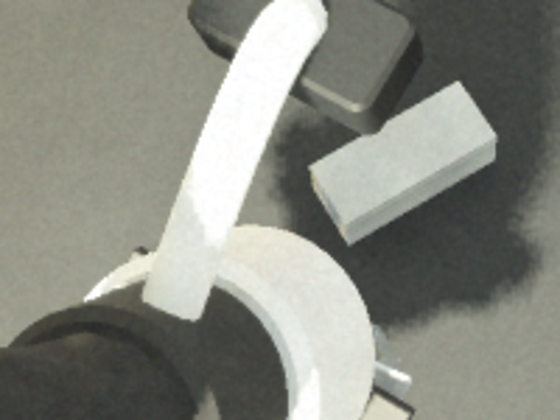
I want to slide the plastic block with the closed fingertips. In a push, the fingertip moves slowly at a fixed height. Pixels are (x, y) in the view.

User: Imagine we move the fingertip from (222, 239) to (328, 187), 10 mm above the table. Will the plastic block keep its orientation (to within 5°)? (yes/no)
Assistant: yes
